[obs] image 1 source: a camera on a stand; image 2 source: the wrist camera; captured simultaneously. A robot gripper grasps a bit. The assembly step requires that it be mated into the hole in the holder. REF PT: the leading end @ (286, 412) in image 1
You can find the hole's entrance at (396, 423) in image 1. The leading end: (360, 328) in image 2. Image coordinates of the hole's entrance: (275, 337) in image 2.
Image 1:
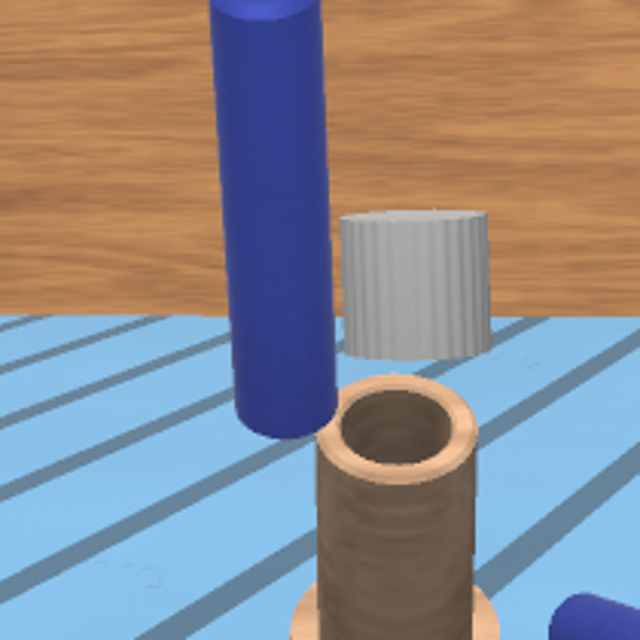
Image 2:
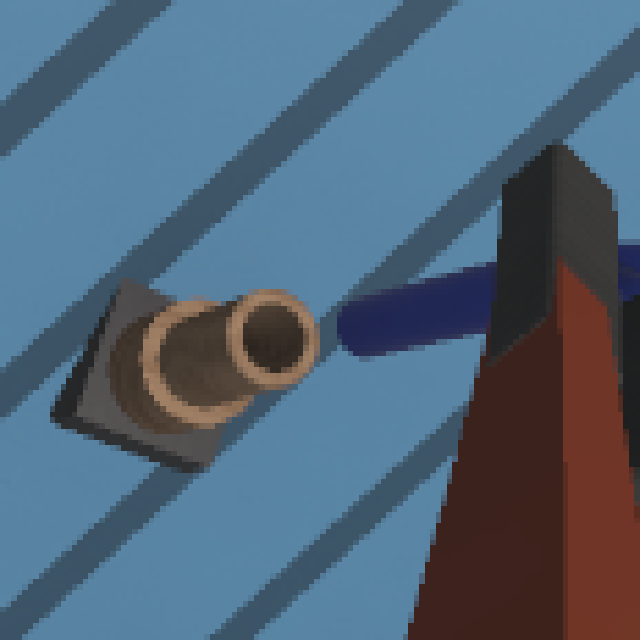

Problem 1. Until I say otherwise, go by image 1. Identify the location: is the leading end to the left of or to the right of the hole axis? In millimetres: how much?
Left, 7 mm
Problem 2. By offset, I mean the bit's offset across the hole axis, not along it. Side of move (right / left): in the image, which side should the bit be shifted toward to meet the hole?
Right
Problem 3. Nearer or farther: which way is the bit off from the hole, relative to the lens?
Nearer
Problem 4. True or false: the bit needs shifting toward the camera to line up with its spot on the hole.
False
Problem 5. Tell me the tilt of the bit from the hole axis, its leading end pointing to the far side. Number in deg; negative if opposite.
-1
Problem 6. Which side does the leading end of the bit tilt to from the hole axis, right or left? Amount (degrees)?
Right, 1 degree
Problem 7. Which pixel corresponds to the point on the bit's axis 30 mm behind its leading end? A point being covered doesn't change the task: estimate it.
(266, 36)
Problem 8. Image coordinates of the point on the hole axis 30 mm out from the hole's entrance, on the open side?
(398, 65)
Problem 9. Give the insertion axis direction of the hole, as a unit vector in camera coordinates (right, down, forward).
[0.04, 0.82, 0.58]
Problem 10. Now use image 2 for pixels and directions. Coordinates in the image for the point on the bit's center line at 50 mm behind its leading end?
(625, 264)
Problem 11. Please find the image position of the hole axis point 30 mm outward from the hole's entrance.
(407, 293)
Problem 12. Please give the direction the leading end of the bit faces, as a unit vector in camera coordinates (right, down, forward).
[-0.60, 0.11, 0.79]
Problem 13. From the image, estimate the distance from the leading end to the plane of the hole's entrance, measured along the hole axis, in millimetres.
4 mm
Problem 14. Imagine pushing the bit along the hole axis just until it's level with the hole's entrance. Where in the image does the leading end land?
(342, 334)
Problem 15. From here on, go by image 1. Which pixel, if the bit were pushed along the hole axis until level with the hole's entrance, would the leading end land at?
(288, 462)
